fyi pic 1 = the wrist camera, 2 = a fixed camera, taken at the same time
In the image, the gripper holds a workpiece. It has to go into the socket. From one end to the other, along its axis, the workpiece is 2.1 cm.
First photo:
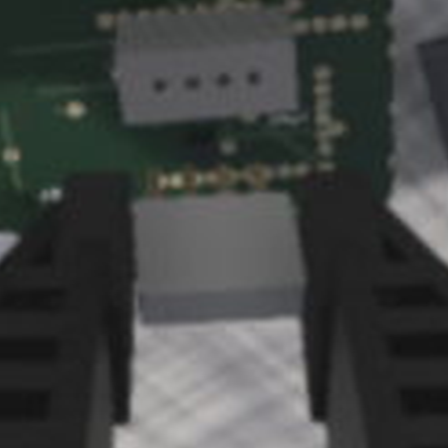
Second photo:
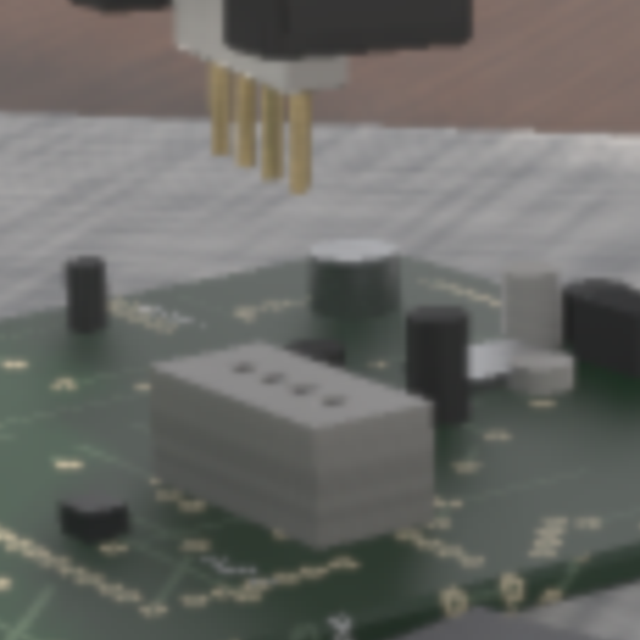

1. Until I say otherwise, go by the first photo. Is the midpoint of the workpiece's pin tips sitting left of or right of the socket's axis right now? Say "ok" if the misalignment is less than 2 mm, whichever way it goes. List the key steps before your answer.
Tip at (204, 169), socket at (207, 83)
Gap along the axis ≈ 14.4 mm
Pushed straight in, it lands at (203, 92)
Its miss has a component of 4.7 px left
Scale that way ≈ 9.0 px/mm
Offset = 4.7 / 9.0 = 0.5 mm
Final answer: ok

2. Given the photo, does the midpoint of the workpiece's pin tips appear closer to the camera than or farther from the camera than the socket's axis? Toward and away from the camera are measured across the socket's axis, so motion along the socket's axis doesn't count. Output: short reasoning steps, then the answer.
The first photo: tip at (204, 169), socket at (207, 83)
The second photo: tip at (259, 171), socket at (286, 383)
Let g be the gap along the axis, d the offset away from the first photo's camera, and s the offset to the right in the first photo
s ≈ -0.5 mm
In the first photo it looks 8.8 mm out along the axis: 0.54 g + 0.84 d = 8.8
In the second photo it looks 13.9 mm out along the axis: 0.96 g - 0.14 d - 0.23 s = 13.9
Solving: g = 14.5 mm, d = 1.1 mm
Final answer: Farther

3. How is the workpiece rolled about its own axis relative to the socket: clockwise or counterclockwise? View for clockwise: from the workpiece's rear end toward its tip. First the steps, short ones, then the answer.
Across its tip, its midline runs from (147, 172) to (261, 167)
Matched to the socket, that would run from (148, 176) to (261, 163)
So it's rolled about 5° clockwise
Final answer: Clockwise

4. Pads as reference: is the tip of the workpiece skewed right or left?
Left

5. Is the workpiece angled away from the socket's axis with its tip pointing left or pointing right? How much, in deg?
4 deg left
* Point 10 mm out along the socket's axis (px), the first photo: (209, 135)
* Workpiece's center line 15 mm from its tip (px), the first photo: (217, 265)
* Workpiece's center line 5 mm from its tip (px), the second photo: (259, 97)
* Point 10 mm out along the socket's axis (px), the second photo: (281, 236)
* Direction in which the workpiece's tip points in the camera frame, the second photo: [0.03, 0.96, 0.29]
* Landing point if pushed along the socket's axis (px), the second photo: (267, 384)
